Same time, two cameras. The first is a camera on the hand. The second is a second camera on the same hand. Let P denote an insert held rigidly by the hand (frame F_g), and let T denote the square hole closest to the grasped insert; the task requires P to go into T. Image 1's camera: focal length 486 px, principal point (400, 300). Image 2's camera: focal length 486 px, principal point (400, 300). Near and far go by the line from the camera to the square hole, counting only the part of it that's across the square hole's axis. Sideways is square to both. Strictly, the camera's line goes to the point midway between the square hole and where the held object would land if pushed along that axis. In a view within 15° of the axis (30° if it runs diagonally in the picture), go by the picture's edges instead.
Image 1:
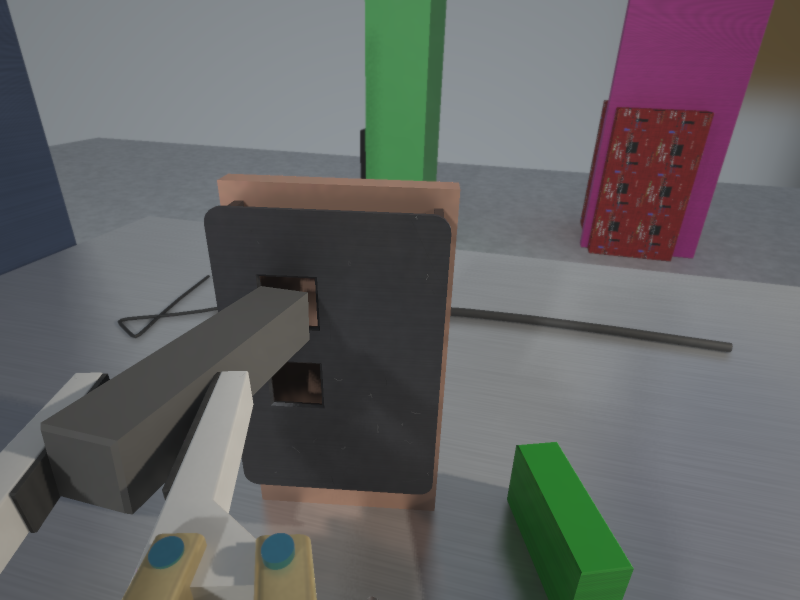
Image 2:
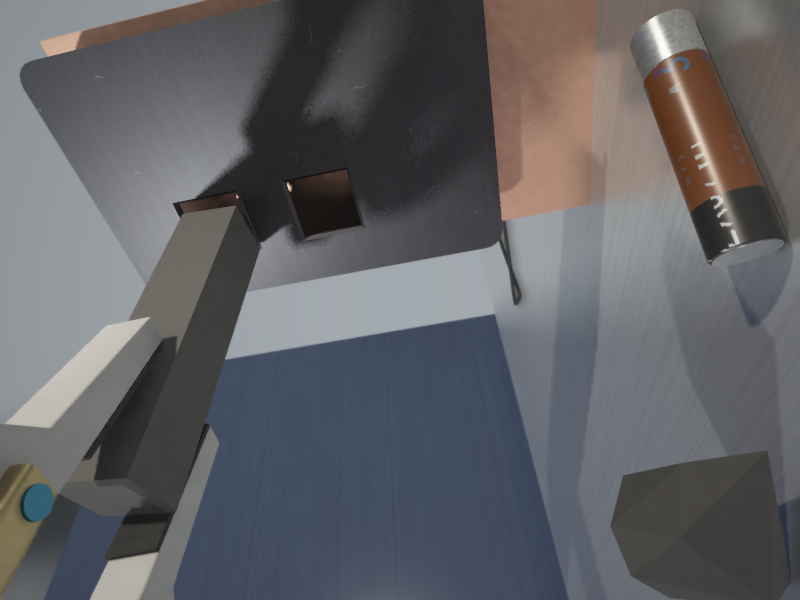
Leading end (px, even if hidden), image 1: (286, 312)
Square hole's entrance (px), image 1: (288, 303)
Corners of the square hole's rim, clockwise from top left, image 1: (258, 277), (314, 279), (317, 328), (264, 325)
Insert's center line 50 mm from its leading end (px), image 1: (181, 395)
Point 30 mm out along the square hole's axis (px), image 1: (258, 355)
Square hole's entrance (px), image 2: (218, 226)
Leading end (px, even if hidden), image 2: (223, 229)
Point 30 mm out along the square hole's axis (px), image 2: (183, 285)
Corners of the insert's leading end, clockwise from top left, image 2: (187, 213), (235, 206), (257, 245), (212, 251)
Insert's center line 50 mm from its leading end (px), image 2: (161, 380)
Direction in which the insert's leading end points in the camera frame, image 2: [0.03, -0.75, 0.66]
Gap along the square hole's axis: 2.2 mm
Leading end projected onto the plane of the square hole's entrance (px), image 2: (225, 226)
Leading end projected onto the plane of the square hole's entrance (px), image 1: (288, 308)
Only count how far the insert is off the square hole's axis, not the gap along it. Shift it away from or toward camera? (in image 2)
Away
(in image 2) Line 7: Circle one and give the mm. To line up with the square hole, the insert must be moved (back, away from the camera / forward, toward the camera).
Back, away from the camera, 1.3 mm
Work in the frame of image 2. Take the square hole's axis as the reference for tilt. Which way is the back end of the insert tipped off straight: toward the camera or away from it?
The back end is tipped away from the camera.
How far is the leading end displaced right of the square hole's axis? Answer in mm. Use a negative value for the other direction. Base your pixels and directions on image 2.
1.5
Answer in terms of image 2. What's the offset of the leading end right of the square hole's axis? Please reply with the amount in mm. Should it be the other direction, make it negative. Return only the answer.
1.5
